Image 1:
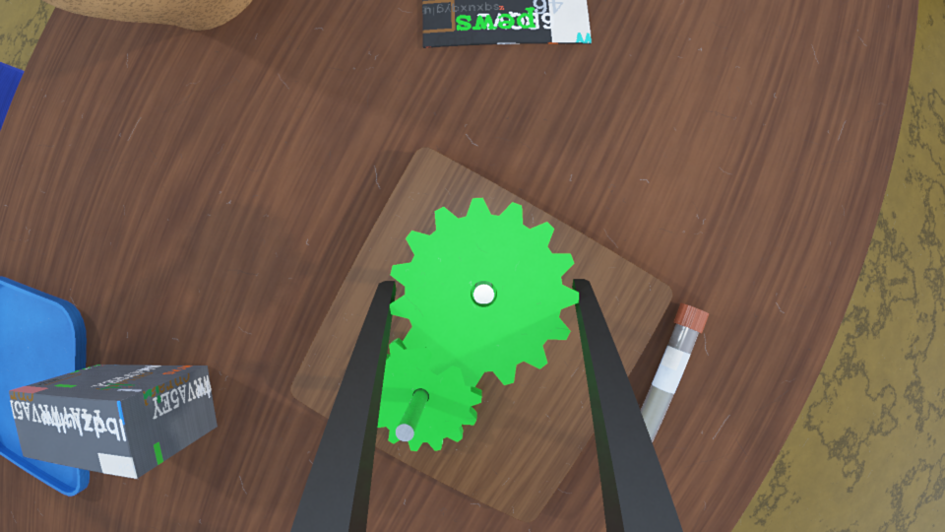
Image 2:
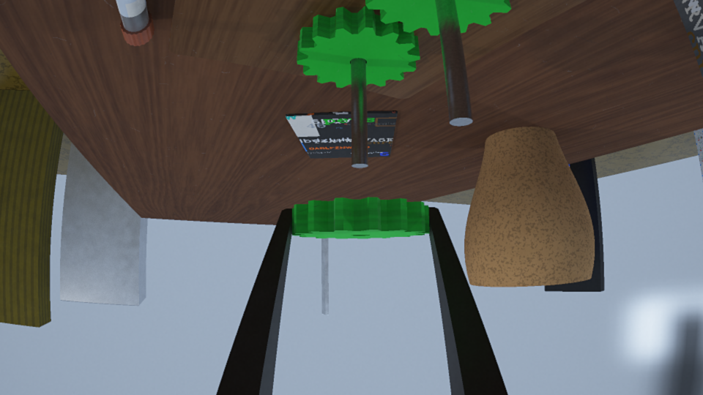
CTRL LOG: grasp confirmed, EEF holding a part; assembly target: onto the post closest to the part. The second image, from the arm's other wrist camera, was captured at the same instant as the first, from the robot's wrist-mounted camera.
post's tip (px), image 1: (483, 294)
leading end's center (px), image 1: (483, 291)
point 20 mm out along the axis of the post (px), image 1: (483, 300)
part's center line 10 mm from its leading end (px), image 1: (483, 293)
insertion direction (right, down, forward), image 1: [0.02, -0.02, 1.00]
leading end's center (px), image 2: (360, 208)
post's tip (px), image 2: (359, 165)
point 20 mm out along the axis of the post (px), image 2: (360, 215)
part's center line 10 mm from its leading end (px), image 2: (360, 233)
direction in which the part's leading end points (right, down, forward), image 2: [-0.01, -0.99, 0.16]
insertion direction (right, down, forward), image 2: [-0.01, -0.99, 0.17]
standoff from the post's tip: 17.0 mm
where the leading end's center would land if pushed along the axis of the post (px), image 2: (359, 167)
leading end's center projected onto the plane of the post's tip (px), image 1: (483, 287)
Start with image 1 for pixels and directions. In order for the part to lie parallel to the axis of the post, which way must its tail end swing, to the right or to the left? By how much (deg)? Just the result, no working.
0°
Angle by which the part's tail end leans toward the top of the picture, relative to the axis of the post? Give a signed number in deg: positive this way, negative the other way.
0
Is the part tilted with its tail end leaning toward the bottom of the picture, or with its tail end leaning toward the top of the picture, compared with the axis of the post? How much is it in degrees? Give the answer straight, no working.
0°
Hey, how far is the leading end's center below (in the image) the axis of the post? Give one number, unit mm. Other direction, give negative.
-2.4
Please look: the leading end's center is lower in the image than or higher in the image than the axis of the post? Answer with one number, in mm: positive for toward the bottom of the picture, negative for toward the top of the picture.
-2.4
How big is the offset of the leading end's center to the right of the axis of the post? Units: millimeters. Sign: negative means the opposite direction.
0.0
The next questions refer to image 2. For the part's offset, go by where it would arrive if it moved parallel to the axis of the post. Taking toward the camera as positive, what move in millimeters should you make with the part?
2.4 mm
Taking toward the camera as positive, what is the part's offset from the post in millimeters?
-2.4 mm
